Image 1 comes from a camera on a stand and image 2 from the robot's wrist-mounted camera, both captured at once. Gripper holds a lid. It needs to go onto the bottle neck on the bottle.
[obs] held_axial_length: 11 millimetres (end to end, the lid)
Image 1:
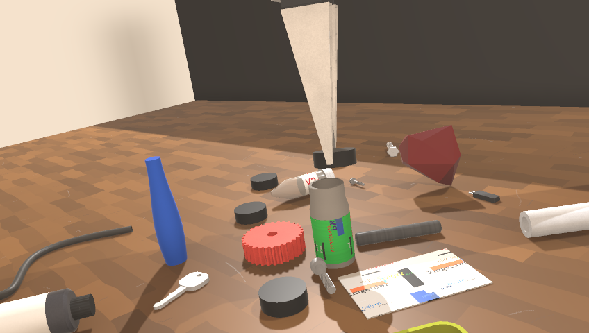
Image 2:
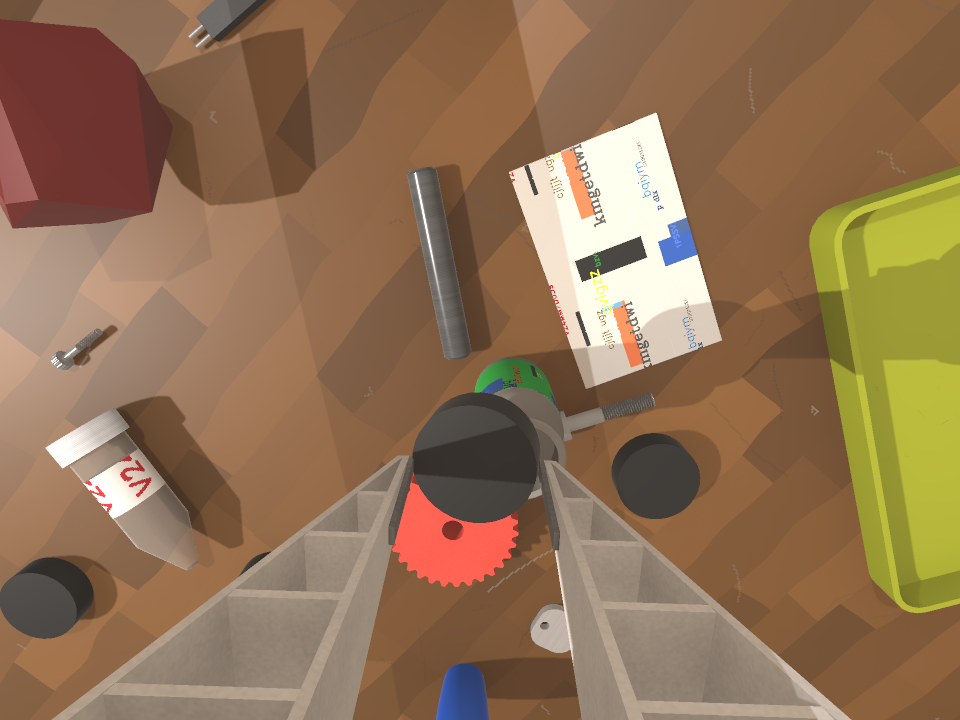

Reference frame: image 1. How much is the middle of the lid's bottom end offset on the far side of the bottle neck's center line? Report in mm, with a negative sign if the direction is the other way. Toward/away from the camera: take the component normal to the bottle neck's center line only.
11.0
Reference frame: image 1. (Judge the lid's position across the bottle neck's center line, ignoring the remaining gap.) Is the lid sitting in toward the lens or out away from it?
out
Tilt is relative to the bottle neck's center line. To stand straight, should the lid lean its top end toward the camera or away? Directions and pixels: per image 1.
toward
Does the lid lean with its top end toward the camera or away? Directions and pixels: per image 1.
away
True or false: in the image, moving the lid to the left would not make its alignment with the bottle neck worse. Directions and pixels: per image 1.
True
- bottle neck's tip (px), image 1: (325, 183)
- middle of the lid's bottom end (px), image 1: (335, 165)
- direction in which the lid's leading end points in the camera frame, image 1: [0.12, 0.99, 0.11]
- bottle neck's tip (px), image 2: (521, 460)
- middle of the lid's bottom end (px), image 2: (481, 448)
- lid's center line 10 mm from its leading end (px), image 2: (474, 463)
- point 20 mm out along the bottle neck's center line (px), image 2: (526, 493)
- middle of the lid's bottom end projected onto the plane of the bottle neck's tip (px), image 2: (481, 434)
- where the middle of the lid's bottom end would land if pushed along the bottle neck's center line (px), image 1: (336, 177)
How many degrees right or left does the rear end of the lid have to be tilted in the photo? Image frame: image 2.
10° right.
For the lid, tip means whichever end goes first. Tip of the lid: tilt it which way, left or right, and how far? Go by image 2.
10° to the left
